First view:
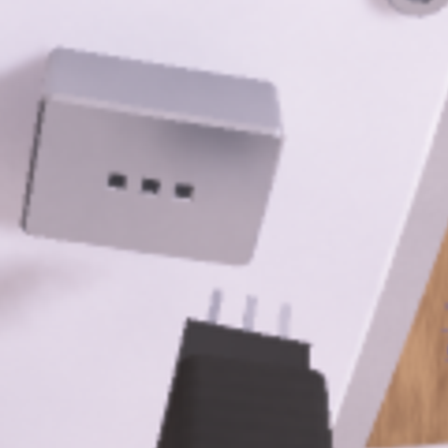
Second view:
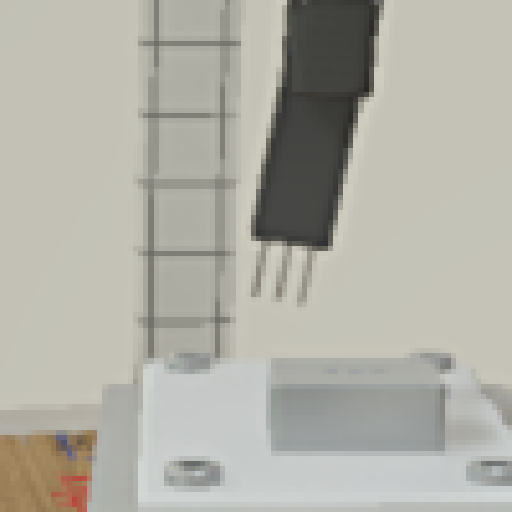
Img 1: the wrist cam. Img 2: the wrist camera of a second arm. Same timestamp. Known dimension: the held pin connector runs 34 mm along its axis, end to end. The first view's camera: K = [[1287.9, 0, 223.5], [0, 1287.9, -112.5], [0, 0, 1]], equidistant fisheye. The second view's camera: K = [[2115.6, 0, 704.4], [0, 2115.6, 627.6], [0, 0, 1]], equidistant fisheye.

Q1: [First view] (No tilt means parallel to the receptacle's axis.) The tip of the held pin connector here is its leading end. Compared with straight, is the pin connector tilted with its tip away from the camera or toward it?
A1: It's tilted with its tip away from the camera.
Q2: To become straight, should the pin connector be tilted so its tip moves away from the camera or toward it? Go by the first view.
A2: It should be tilted so its tip moves toward the camera.
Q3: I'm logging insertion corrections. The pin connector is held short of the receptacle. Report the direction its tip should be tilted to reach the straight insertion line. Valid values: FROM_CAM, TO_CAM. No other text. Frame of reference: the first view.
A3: TO_CAM
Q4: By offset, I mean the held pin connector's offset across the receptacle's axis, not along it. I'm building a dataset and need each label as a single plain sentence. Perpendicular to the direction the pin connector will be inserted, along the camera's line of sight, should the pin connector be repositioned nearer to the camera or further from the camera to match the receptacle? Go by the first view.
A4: It should be repositioned nearer to the camera.
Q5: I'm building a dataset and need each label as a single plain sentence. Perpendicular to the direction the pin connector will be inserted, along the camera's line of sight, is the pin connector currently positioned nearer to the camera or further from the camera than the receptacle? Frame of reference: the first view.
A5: It is positioned further from the camera.
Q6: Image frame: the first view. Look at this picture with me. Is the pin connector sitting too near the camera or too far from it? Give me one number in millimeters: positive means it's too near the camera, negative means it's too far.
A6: -6 mm
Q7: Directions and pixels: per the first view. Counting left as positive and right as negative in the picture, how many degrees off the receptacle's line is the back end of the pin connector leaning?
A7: 8°
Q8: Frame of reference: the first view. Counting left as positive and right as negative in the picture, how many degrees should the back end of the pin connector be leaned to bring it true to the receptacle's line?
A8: -8°
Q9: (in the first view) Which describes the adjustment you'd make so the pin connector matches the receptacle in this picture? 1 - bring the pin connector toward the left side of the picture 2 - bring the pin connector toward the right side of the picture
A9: 1
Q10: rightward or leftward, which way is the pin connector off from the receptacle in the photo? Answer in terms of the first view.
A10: rightward
